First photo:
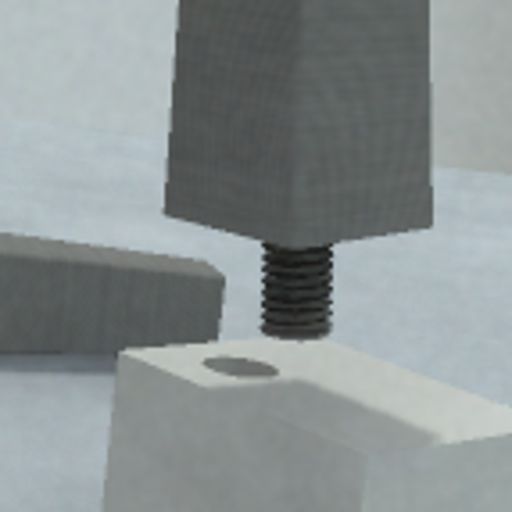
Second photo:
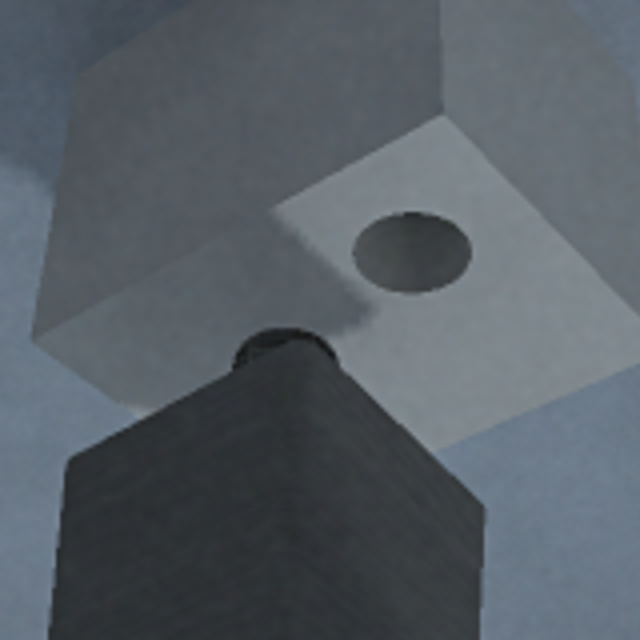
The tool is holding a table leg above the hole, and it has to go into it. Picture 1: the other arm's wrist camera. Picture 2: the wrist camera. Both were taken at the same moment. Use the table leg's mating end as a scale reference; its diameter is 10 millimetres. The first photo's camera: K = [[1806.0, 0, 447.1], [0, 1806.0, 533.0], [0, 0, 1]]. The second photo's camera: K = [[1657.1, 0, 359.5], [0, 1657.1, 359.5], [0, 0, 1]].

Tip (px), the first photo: (295, 332)
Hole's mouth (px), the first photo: (241, 367)
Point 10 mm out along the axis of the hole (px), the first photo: (249, 299)
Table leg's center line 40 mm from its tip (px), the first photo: (303, 29)
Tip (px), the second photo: (287, 363)
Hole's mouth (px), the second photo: (412, 254)
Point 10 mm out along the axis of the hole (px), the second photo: (413, 337)
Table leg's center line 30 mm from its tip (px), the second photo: (266, 631)
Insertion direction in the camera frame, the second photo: [0.01, -0.77, 0.63]
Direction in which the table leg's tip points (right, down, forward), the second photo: [0.02, -0.70, 0.71]
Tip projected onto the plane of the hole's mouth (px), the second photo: (290, 292)
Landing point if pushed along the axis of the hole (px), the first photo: (287, 393)
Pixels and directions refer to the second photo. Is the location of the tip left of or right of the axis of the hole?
Left
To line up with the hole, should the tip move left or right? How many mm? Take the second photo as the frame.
Right, 11.3 mm
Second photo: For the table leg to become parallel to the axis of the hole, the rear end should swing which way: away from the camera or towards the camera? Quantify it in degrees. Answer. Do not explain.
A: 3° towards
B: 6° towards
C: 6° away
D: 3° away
C
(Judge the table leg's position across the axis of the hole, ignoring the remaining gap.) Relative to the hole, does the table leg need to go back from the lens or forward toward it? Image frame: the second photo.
Forward toward the lens, 5.7 mm.
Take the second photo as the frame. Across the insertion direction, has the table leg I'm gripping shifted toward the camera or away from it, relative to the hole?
It has shifted away from the camera.
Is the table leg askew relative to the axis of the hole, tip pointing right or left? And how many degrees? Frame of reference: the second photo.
Right, 1°
